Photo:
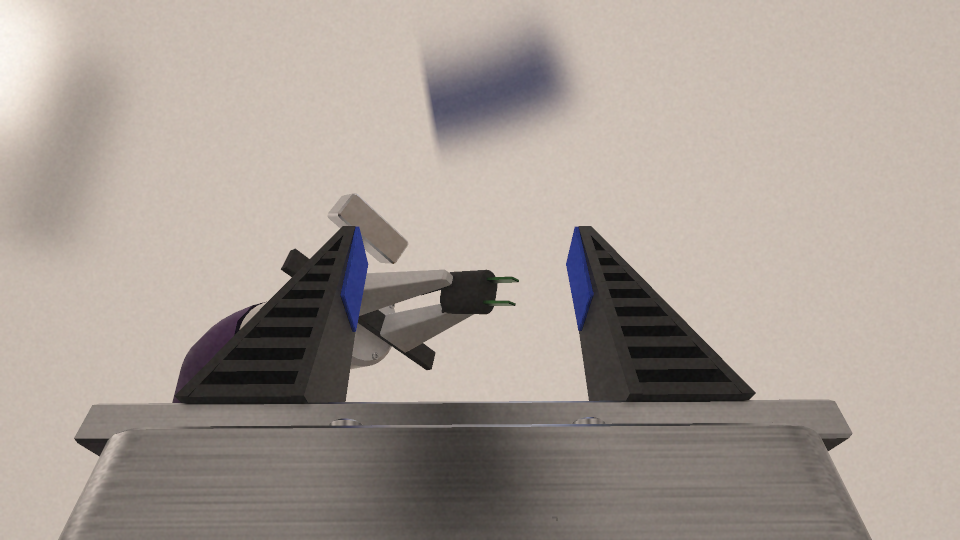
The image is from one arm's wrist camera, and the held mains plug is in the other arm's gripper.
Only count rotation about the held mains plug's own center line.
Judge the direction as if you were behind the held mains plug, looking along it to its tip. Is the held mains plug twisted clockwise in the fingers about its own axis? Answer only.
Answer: yes

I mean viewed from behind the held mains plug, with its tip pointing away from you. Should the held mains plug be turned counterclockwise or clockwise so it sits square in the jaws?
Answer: counterclockwise
